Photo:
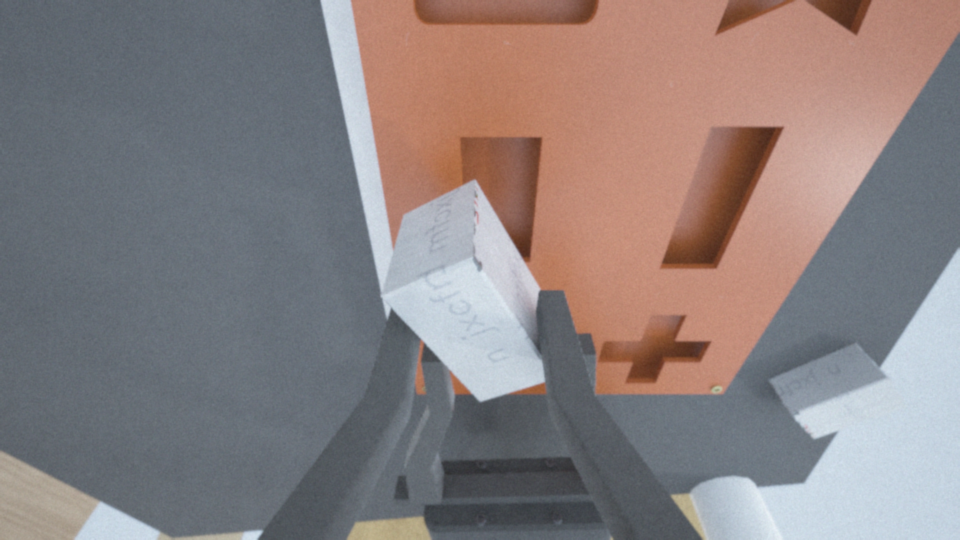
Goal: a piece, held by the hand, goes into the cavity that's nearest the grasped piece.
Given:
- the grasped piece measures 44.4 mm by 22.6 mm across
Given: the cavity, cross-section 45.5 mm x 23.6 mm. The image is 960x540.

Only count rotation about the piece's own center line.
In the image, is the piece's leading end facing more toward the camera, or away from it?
Away
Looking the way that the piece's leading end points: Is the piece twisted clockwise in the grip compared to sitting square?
No
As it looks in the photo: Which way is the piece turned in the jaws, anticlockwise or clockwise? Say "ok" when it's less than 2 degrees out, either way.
Anticlockwise
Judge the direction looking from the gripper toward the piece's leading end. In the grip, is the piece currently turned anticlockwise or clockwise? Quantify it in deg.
28 degrees anticlockwise
